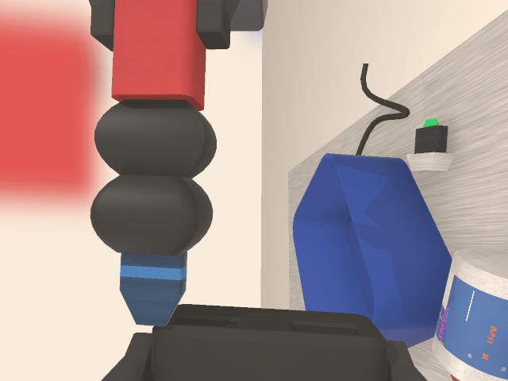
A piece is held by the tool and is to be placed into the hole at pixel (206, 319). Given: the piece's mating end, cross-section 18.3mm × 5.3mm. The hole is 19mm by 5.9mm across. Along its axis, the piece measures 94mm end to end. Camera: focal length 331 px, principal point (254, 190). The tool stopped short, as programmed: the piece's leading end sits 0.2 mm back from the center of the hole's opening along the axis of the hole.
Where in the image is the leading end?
(151, 324)

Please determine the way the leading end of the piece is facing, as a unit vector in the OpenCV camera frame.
[-0.03, 1.00, -0.02]

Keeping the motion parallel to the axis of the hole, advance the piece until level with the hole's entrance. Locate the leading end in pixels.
(151, 324)

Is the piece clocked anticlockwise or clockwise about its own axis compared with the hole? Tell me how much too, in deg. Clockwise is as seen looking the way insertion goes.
3 degrees clockwise

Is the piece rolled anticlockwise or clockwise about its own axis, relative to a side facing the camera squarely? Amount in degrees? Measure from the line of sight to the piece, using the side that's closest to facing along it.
23 degrees clockwise

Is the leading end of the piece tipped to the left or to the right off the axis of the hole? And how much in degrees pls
0 degrees

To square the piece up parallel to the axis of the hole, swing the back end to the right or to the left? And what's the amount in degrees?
0 degrees

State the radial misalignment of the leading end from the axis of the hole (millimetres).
16
